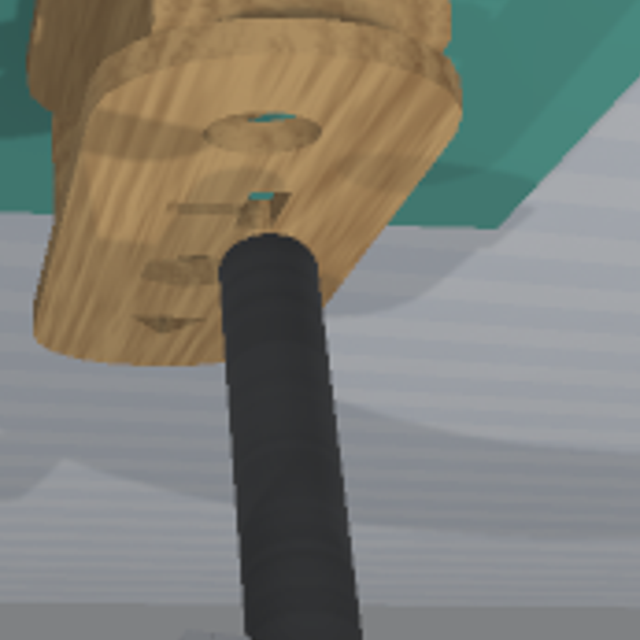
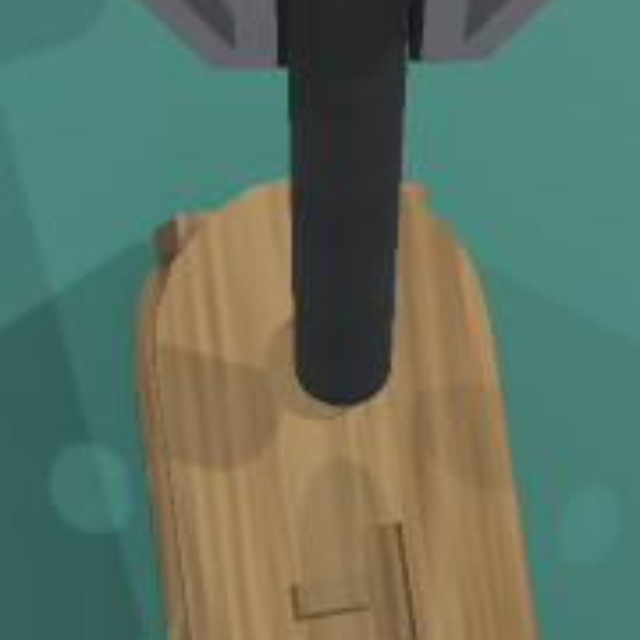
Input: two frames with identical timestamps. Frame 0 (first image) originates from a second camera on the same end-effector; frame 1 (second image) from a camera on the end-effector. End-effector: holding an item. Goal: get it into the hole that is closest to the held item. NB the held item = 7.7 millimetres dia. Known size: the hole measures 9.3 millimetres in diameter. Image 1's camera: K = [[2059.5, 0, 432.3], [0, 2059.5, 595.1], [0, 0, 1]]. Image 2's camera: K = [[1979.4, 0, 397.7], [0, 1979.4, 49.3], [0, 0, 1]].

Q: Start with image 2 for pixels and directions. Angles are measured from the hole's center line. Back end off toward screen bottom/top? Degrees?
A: Toward screen top, 32°

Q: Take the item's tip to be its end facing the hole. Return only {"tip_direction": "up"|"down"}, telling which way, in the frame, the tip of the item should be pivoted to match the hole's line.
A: {"tip_direction": "up"}

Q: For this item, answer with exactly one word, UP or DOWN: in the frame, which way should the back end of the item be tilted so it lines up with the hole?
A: DOWN

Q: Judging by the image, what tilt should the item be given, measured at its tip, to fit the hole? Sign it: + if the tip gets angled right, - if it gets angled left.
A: -8°

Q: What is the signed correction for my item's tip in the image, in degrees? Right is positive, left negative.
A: -8°

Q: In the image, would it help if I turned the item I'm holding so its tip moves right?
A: No
